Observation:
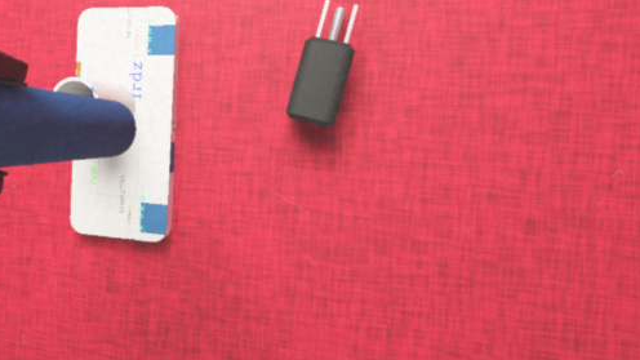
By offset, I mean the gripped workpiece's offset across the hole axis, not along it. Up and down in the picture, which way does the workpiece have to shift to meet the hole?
Up
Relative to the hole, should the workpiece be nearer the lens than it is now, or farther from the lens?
Farther
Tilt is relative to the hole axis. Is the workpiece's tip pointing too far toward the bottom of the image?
Yes
